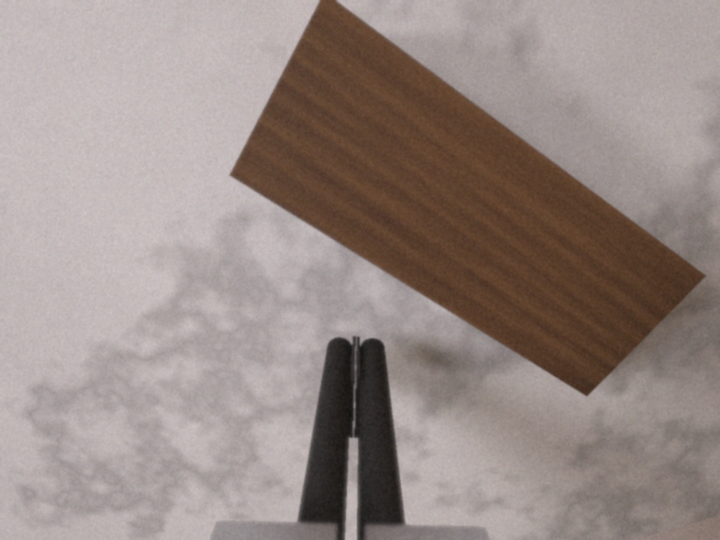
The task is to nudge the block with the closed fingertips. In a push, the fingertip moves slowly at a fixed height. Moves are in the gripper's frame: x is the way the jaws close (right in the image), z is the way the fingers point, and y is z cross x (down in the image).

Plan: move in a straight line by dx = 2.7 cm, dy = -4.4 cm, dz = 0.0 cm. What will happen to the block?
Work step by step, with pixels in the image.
The push goes from [355, 364] to [452, 234].
In the image, it goes mostly up.
The center of mass is at [461, 216]. Projected to the push's height, it's at [465, 219].
The push's line passes through the center of mass.
Pushing up, through the center of mass, slides it with almost no turn.
Answer: It slides along with almost no turn.

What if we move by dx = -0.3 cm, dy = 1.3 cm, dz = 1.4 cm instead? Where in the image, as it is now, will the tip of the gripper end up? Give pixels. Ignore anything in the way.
[346, 374]
